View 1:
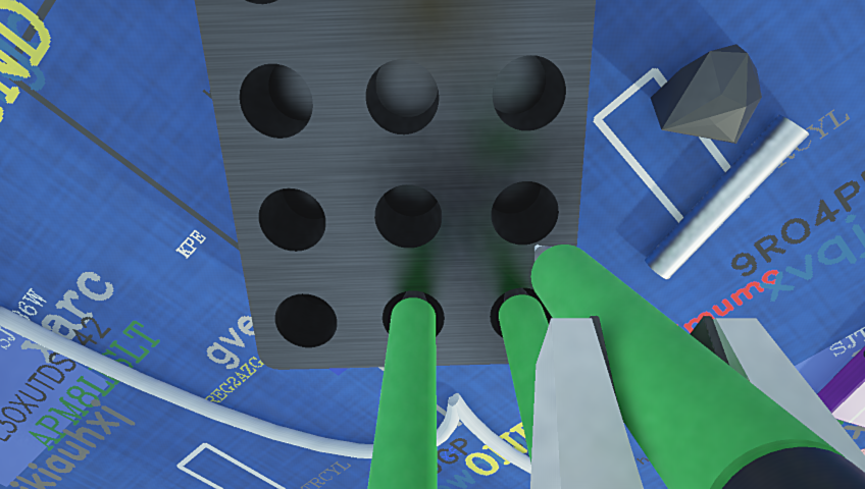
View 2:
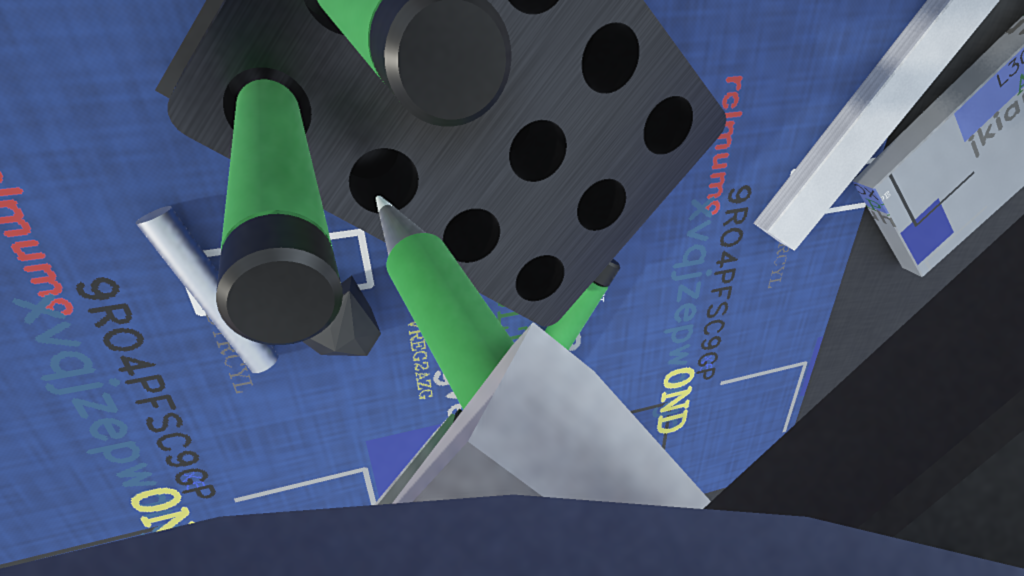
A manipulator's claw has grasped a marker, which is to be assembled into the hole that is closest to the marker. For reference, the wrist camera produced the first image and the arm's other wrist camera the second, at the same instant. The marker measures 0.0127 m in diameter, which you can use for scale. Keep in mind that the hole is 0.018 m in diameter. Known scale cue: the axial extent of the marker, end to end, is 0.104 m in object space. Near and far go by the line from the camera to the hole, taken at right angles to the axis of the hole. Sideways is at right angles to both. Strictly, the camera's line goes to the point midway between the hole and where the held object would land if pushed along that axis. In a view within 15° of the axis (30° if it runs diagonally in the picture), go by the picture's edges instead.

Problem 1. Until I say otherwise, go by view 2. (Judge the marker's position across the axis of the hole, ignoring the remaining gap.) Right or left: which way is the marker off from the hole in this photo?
It's off to the left.
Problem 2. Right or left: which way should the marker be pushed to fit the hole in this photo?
It should be pushed to the right.
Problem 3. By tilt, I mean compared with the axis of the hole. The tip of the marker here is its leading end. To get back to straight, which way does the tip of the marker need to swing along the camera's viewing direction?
Away from the camera
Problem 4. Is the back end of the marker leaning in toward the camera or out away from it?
away
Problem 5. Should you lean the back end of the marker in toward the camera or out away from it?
toward
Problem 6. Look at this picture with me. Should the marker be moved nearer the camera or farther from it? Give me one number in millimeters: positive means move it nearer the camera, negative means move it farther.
-3 mm
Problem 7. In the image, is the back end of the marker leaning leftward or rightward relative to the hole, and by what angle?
Rightward, 4°
